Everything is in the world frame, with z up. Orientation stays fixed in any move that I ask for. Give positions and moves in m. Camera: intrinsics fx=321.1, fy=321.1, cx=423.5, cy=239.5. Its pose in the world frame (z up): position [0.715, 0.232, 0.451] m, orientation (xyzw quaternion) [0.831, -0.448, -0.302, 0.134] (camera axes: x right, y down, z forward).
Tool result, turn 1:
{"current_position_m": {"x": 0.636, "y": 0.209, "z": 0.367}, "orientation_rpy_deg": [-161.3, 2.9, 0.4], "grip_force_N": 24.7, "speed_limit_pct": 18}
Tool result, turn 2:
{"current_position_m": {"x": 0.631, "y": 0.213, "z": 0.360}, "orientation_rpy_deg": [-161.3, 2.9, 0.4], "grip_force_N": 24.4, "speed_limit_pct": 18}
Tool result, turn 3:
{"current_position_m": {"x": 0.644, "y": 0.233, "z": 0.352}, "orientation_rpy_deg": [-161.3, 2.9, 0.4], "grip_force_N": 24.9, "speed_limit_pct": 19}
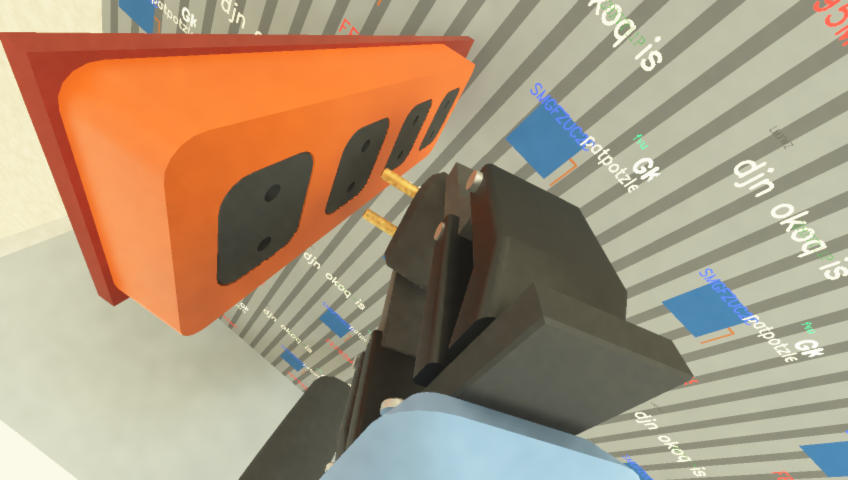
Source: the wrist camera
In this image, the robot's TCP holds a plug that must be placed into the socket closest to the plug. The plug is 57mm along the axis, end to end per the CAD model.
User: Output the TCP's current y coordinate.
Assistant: 0.233 m
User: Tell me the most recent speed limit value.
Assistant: 19%
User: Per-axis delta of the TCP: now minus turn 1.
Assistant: {"x": 0.008, "y": 0.024, "z": -0.015}
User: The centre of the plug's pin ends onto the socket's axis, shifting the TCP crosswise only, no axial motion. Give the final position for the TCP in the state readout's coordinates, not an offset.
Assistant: {"x": 0.650, "y": 0.233, "z": 0.352}
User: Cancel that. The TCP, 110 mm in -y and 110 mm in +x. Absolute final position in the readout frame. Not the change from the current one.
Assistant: {"x": 0.754, "y": 0.123, "z": 0.352}
